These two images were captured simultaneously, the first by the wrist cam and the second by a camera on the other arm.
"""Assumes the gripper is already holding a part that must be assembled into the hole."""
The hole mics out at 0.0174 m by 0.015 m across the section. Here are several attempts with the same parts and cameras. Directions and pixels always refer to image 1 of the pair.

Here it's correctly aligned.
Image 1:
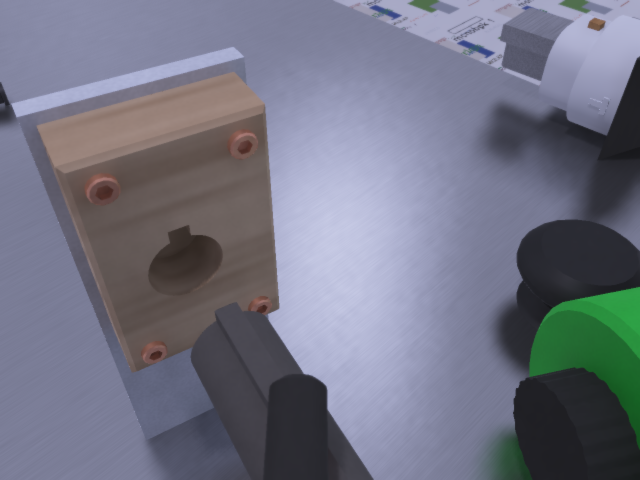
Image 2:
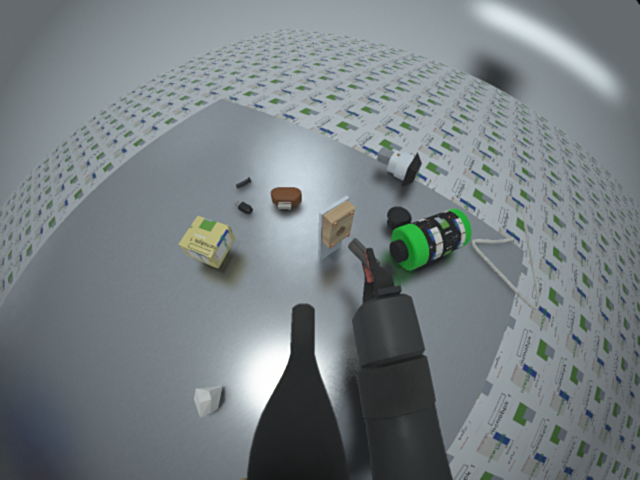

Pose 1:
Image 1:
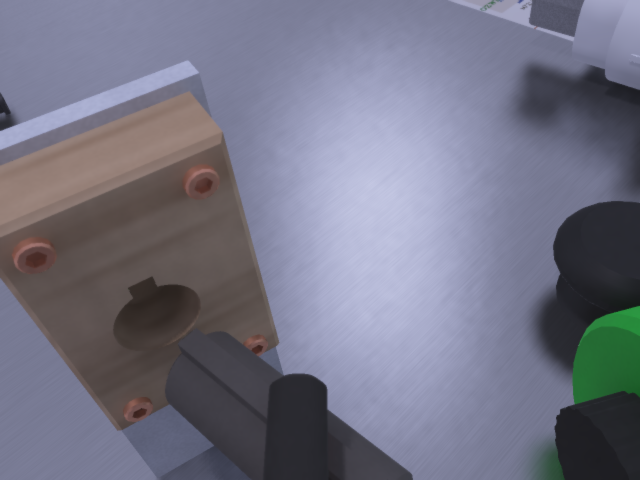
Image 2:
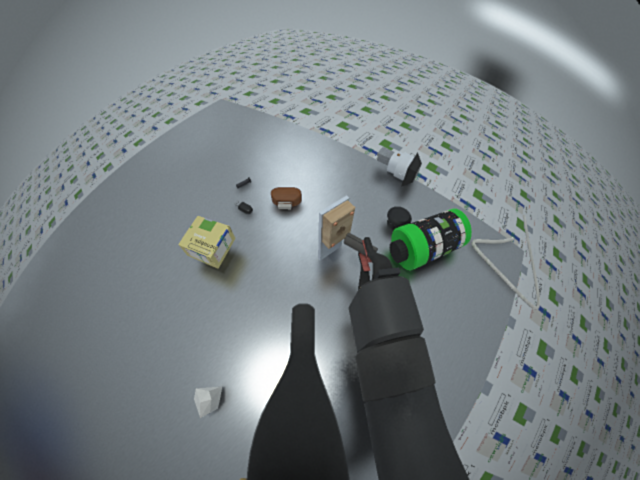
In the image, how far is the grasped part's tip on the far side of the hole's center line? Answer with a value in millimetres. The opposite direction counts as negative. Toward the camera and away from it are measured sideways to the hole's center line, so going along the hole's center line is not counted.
+6.2
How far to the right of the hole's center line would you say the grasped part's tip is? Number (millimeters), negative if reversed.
+2.2
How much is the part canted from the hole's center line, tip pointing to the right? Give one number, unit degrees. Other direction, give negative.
-18.0
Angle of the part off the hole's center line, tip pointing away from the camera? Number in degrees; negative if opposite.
+0.7
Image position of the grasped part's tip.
[198, 367]
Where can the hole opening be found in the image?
[158, 318]

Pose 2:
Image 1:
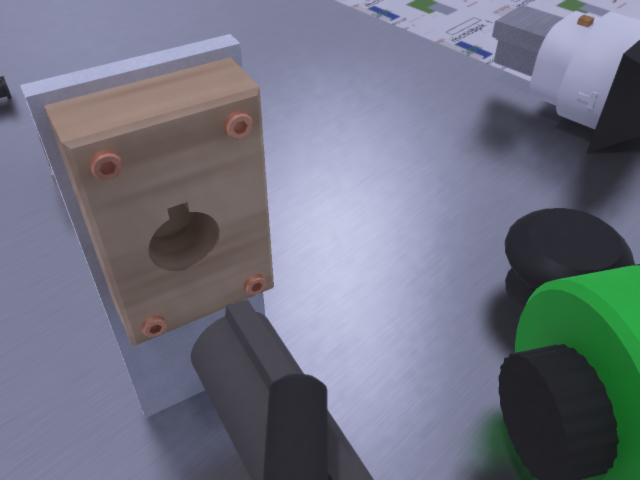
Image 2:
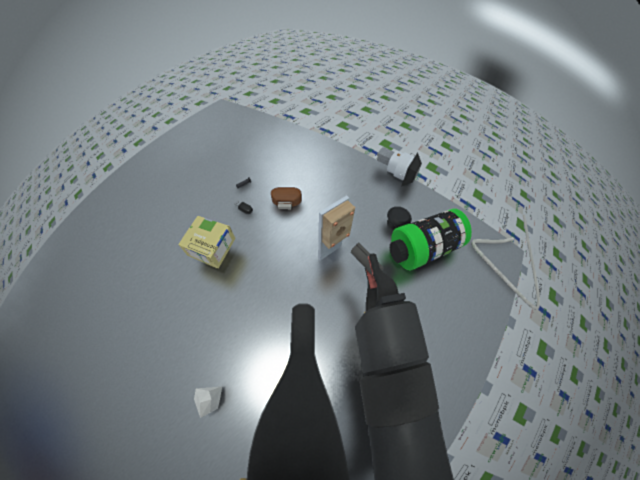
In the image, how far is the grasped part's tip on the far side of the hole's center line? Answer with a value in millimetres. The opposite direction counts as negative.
-1.6
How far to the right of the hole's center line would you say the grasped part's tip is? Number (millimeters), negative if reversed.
-2.1
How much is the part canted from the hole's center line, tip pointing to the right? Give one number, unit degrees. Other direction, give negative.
0.0
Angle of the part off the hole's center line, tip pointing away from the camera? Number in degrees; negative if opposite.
0.0
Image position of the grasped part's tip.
[229, 339]
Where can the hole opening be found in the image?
[185, 242]

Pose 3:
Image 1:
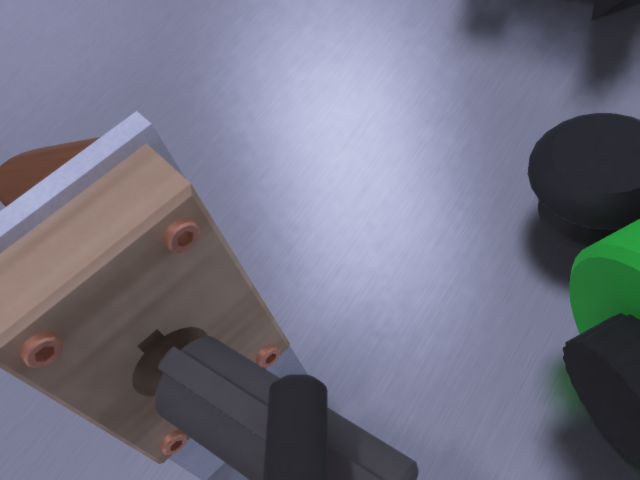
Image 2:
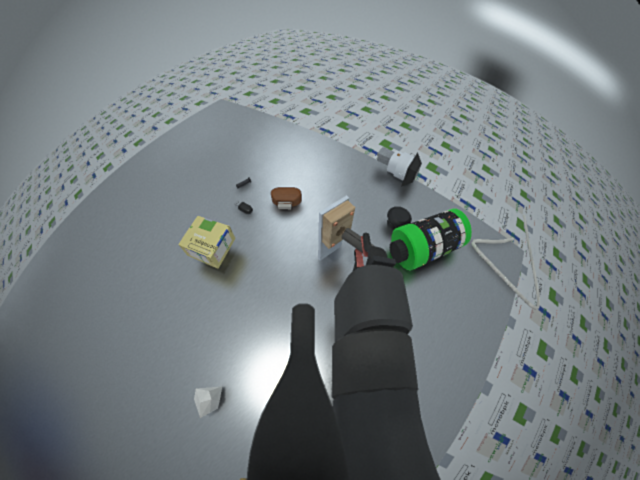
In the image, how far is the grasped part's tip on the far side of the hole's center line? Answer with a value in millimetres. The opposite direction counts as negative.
-3.3
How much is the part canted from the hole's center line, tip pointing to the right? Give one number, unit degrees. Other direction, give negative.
-14.5
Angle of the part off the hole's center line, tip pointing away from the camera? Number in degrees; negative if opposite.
-3.7
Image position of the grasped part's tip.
[185, 374]
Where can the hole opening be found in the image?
[172, 362]

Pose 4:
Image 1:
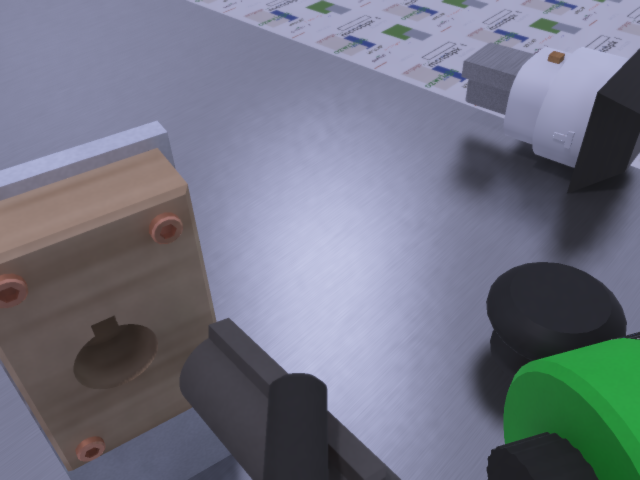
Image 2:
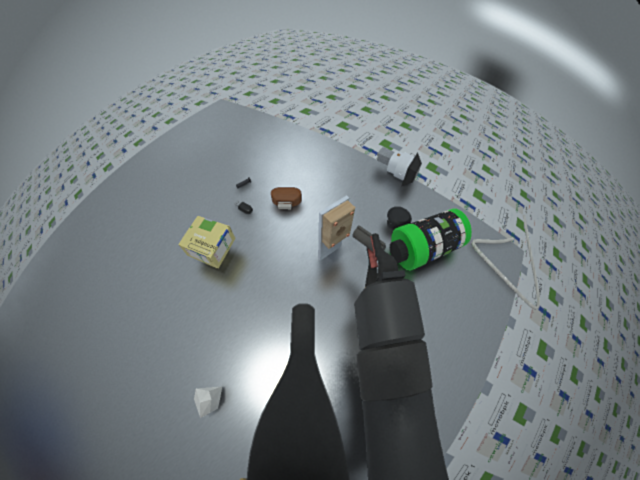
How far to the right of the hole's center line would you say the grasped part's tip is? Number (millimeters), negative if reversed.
+13.7
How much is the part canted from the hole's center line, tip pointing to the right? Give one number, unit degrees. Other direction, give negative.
-7.2
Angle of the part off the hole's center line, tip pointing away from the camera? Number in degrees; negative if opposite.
+5.7
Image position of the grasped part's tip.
[215, 365]
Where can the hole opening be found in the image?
[117, 357]

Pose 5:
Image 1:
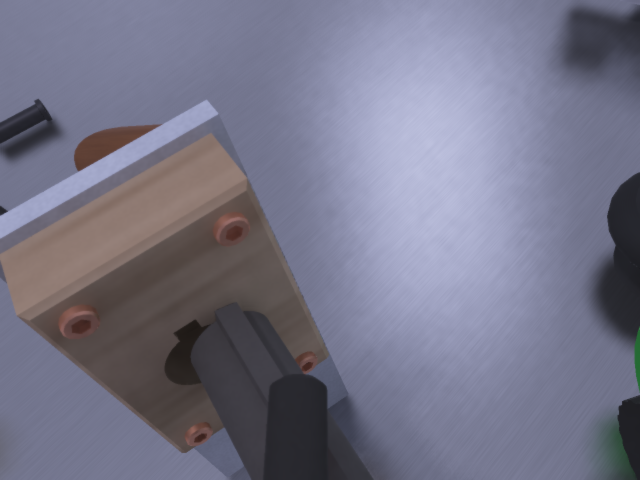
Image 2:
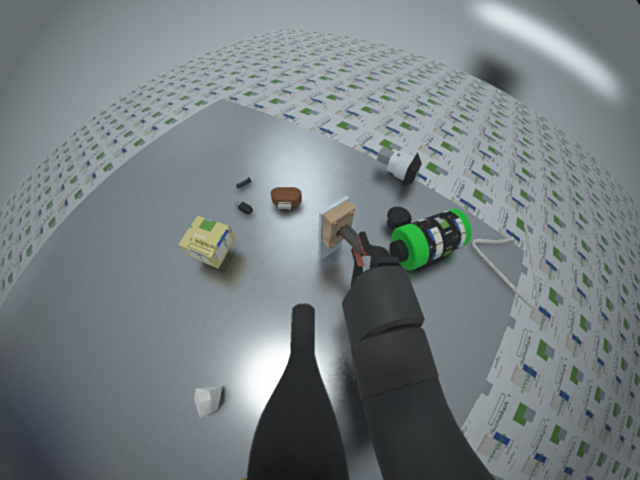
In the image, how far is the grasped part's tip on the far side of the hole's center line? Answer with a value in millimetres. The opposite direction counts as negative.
-0.6
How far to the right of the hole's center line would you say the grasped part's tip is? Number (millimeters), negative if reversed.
+4.5
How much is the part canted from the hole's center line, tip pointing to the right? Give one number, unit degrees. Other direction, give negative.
+0.1
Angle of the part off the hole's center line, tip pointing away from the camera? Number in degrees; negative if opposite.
+0.4
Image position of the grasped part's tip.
[229, 339]
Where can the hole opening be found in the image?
[207, 354]
